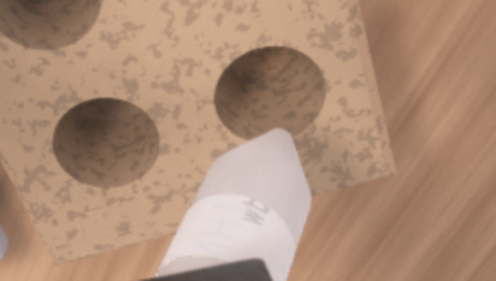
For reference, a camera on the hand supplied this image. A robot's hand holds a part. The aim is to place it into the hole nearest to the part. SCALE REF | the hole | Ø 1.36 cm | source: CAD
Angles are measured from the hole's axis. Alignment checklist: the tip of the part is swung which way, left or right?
right
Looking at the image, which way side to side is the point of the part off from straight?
Right
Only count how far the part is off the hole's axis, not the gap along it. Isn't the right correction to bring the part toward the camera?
Yes
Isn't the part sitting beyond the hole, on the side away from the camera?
Yes
